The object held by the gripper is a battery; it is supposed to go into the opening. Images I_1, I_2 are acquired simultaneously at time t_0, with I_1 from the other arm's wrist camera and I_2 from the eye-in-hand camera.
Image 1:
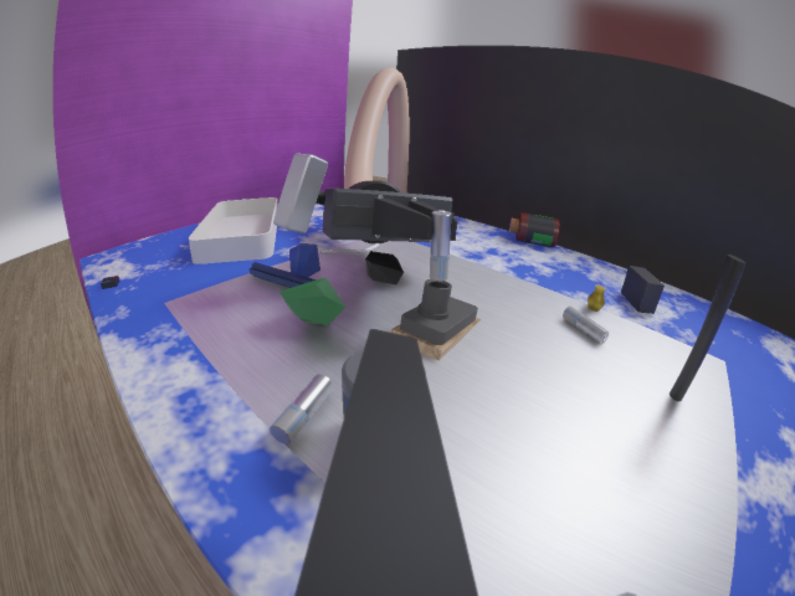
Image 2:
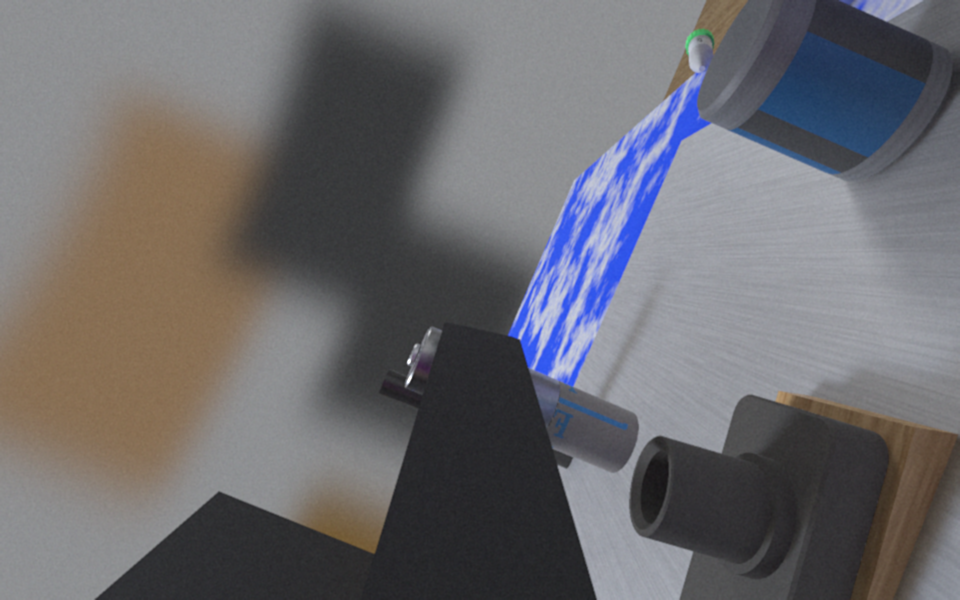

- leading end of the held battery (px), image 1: [438, 277]
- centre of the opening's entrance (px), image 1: [438, 283]
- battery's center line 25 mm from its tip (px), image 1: [440, 246]
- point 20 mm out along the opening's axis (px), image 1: [442, 259]
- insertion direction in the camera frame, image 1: [-0.12, 0.92, 0.38]
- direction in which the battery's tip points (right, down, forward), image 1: [0.00, 0.90, 0.44]
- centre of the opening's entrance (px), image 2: [648, 484]
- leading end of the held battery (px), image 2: [622, 442]
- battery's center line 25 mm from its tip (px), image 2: [521, 400]
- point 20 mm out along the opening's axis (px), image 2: [562, 459]
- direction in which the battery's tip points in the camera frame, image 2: [0.91, 0.40, 0.09]
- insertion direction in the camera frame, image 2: [0.96, 0.29, 0.03]
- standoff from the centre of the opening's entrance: 7.2 mm
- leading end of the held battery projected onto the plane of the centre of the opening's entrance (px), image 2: [653, 451]
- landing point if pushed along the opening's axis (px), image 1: [437, 286]

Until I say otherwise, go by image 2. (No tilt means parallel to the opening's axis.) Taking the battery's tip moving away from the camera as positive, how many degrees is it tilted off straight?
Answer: 4.9°

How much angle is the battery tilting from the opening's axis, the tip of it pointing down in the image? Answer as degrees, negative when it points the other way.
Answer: 6.0

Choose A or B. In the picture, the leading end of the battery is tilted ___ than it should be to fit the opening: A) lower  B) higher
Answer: A

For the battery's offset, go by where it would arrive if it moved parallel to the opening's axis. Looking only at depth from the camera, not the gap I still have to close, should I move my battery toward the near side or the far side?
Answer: Toward the near side.

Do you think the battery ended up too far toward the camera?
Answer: No

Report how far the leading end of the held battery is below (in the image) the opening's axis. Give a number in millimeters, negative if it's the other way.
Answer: -7.1
